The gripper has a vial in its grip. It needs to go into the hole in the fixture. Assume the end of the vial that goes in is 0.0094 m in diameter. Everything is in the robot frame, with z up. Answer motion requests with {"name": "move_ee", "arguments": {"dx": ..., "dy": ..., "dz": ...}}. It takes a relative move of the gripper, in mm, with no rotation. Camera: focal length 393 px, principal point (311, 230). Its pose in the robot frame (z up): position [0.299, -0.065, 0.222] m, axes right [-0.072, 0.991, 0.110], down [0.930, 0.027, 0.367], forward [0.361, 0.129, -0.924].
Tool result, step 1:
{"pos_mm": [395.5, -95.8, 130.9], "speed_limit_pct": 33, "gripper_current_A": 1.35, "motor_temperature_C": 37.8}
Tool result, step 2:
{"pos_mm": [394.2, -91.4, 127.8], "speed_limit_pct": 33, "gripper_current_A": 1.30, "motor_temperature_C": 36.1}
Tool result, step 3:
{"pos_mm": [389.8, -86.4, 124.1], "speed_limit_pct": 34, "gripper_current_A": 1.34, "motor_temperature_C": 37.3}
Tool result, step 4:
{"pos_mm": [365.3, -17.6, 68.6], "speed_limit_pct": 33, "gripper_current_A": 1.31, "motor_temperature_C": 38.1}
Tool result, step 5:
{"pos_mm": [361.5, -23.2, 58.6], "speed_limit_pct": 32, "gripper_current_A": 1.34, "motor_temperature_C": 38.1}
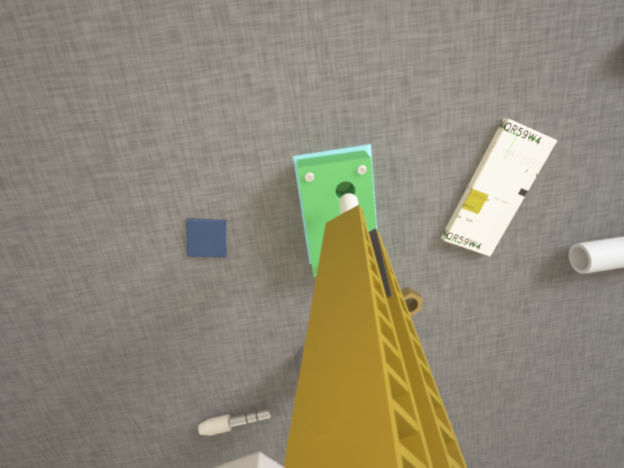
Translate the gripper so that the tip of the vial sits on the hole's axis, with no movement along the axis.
{"name": "move_ee", "arguments": {"dx": -1.5, "dy": -0.3, "dz": 0.0}}

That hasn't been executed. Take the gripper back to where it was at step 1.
{"name": "move_ee", "arguments": {"dx": 34.0, "dy": -72.6, "dz": 72.3}}

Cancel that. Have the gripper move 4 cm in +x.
{"name": "move_ee", "arguments": {"dx": 40.0, "dy": 0.0, "dz": 0.0}}
